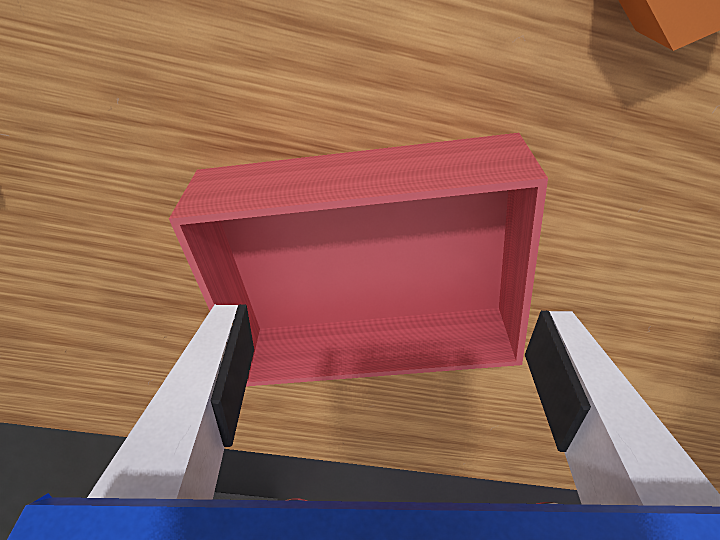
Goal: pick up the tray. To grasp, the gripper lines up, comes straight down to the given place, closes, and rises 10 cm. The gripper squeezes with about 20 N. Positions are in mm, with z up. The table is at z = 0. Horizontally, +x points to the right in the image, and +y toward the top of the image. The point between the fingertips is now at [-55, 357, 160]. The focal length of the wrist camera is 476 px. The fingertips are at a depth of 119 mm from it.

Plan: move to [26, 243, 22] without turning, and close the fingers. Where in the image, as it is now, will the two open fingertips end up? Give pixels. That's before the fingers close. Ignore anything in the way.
[447, 295] and [559, 297]

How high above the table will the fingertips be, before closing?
22 mm

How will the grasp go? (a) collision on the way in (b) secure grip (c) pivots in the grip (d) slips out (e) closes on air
b

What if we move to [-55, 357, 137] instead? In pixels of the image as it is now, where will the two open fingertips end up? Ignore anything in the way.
[265, 269] and [509, 274]

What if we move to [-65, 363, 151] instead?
[216, 286] and [491, 291]

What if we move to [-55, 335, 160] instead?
[262, 382] and [513, 387]
